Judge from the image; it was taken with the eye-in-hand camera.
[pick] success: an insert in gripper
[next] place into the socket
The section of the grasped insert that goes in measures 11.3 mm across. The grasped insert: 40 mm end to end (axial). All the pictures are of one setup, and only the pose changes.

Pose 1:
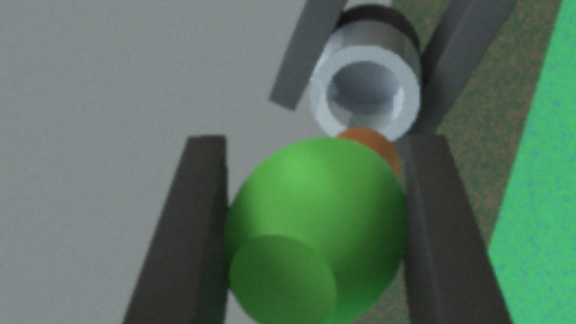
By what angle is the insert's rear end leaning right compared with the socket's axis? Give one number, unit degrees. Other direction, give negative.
-12

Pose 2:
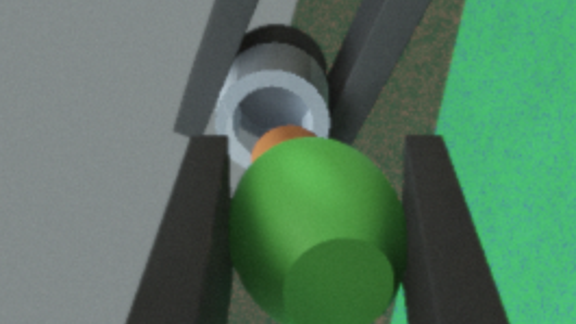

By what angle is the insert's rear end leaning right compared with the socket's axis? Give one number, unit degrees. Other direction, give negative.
+10

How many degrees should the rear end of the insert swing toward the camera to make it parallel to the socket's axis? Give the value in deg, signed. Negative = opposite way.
-2
